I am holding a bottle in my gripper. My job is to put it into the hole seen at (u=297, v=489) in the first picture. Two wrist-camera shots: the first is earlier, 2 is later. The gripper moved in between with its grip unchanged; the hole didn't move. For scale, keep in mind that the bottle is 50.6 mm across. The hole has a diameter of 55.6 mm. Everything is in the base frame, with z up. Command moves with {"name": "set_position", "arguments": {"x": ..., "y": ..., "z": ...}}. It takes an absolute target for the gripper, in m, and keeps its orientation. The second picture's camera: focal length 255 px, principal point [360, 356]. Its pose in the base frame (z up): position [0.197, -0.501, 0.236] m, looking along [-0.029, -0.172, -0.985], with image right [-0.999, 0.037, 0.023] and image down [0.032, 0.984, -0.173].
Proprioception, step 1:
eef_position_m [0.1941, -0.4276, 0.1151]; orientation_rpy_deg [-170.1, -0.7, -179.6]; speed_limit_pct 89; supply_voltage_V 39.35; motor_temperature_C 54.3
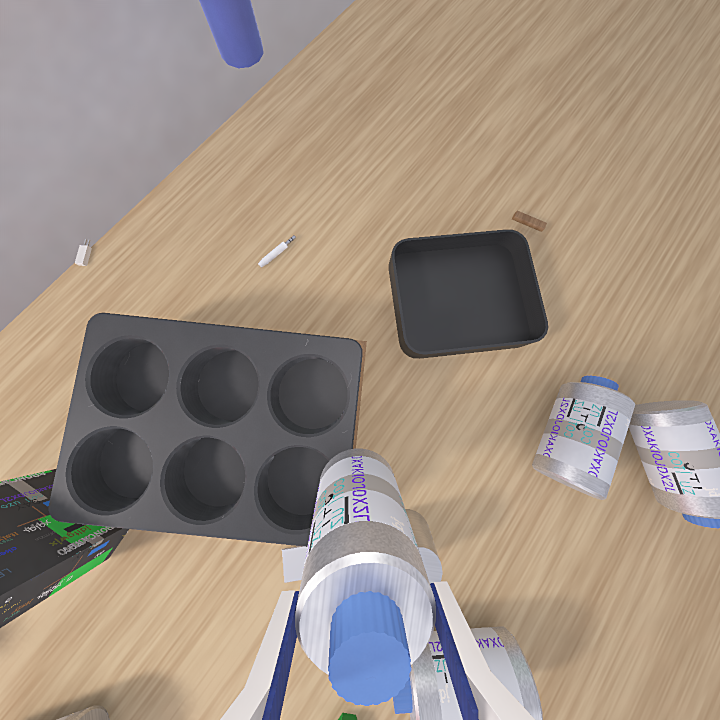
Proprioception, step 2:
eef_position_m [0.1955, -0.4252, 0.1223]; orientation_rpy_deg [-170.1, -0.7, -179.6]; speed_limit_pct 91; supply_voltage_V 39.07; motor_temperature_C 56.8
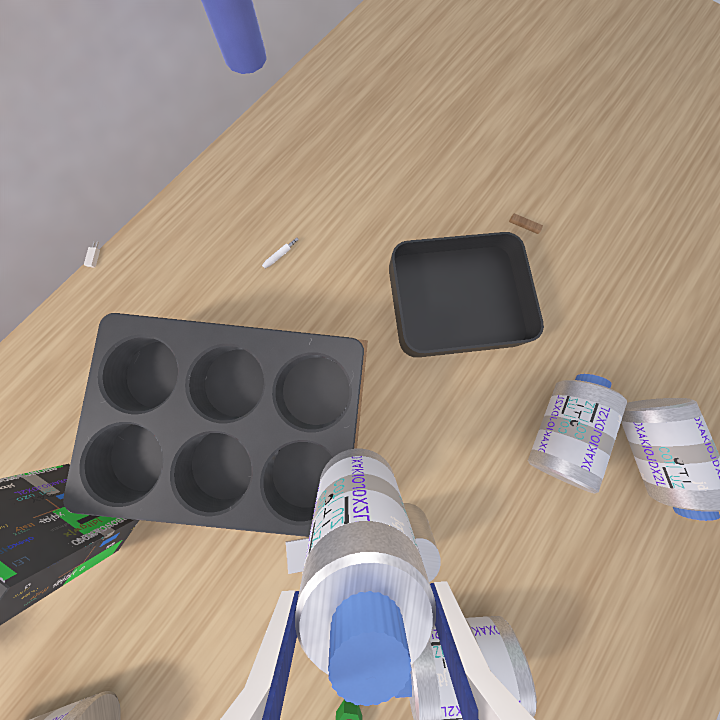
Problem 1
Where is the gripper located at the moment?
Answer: [0.1955, -0.4252, 0.1223]

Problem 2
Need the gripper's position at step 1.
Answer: [0.1941, -0.4276, 0.1151]

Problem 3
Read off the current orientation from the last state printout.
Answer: [-170.1, -0.7, -179.6]

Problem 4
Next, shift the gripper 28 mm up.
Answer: {"name": "set_position", "arguments": {"x": 0.1955, "y": -0.4252, "z": 0.1503}}
